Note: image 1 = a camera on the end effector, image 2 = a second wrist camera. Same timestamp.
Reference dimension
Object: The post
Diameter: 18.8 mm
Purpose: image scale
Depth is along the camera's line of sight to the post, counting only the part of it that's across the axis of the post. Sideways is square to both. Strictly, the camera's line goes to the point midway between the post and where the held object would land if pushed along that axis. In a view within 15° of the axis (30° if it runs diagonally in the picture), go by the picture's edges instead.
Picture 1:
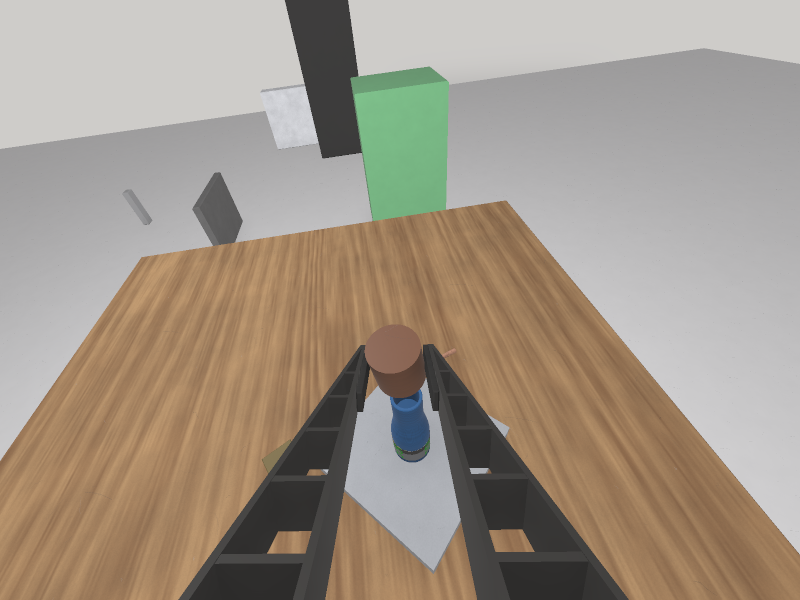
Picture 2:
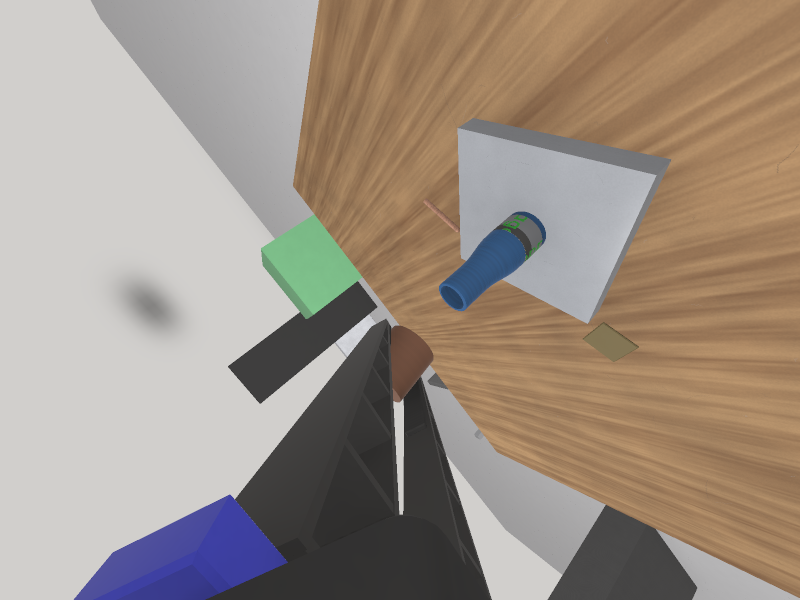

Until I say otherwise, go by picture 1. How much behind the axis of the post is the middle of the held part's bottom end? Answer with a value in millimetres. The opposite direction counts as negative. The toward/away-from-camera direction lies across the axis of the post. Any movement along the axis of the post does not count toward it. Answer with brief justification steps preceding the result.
Picture 1: leading end at [401, 374], post at [406, 395]
Picture 2: leading end at [412, 343], post at [451, 297]
Let g be the gap along the axis, d the offset away from picture 1's camera, and s the offset to the right in picture 1
s ≈ -1.2 mm
In picture 1 it looks 10.2 mm out along the axis: 0.5 g + 0.87 d + 0.01 s = 10.2
In picture 2 it looks 27.8 mm out along the axis: 0.88 g + 0.45 d - 0.14 s = 27.8
Solving: g = 36.0 mm, d = -8.9 mm
Answer: -8.9

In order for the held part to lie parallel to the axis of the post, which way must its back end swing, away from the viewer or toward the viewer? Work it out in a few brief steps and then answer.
If it were straight, the held part would be seen about 33° from end-on
It's seen about 28° from end-on
Its back end leans 33 - 28 = 5° toward the viewer, so its leading end points away from the viewer
Answer: Away

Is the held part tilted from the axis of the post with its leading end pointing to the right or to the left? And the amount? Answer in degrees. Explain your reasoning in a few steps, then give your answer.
Leading end at [401, 374]
20 mm back along its center line: [394, 353]
If it were straight, that would be at [397, 348]
The difference has a component of 4.0 px to the left
At about 2.29 px/mm, that's 4.0 / 2.29 = 1.7 mm
Its back end leans asin(1.7 / 20) = 5° that way, so its leading end points to the right
Answer: Right, 5 degrees

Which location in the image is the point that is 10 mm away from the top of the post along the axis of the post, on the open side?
[404, 386]

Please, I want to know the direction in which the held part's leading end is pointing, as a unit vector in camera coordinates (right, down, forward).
[0.17, 0.63, 0.76]

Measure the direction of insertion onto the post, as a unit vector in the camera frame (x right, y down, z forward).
[0.09, 0.71, 0.70]

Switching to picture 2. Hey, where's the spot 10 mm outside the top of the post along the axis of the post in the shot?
[439, 309]

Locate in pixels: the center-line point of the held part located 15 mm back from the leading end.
[392, 367]

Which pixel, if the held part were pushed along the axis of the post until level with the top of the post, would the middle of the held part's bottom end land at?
[462, 298]

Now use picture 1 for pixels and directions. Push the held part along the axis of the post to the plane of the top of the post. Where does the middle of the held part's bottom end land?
[405, 410]

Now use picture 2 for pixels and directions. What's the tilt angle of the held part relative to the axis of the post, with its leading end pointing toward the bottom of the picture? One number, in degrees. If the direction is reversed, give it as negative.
-6
